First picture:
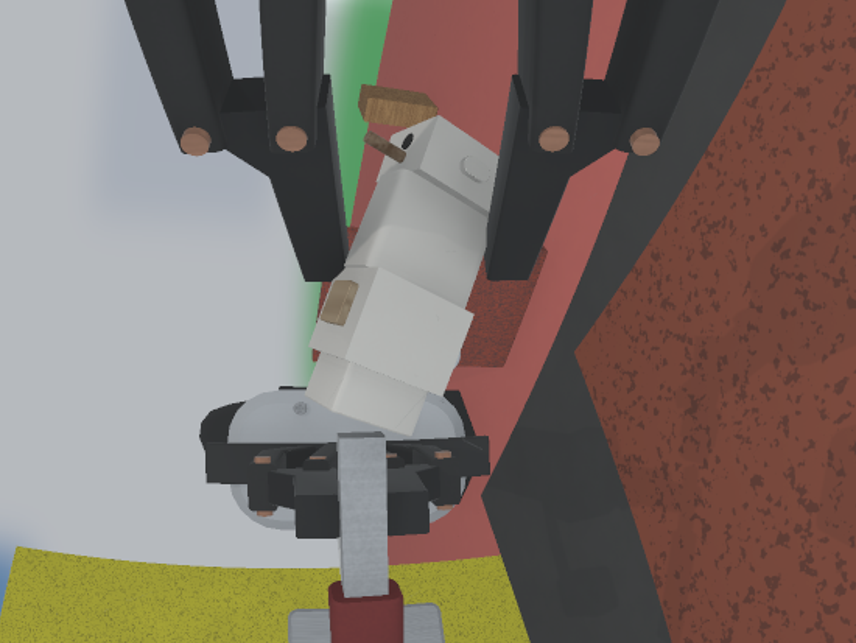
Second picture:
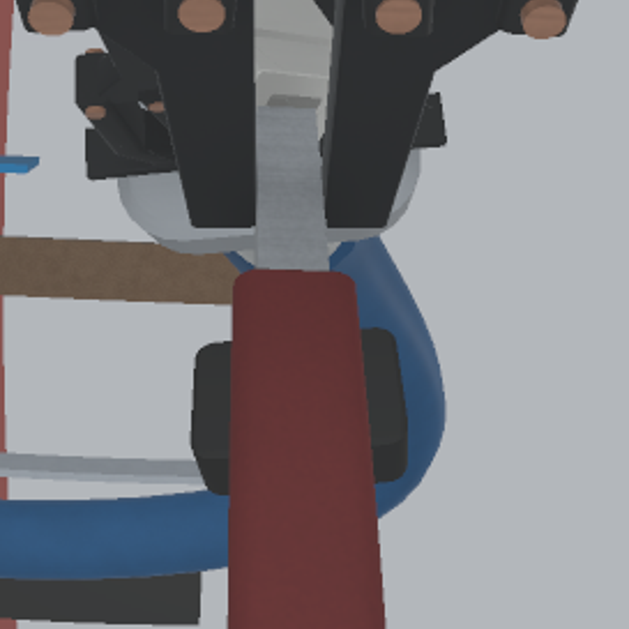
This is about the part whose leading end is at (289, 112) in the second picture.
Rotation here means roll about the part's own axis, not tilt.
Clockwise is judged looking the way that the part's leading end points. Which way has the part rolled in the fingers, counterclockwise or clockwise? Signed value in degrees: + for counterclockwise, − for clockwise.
32

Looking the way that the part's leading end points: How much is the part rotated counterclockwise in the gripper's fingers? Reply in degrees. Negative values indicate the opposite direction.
32

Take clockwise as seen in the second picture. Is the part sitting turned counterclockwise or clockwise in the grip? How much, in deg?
32 degrees clockwise

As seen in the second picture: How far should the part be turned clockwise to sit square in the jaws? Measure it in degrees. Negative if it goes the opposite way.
-32
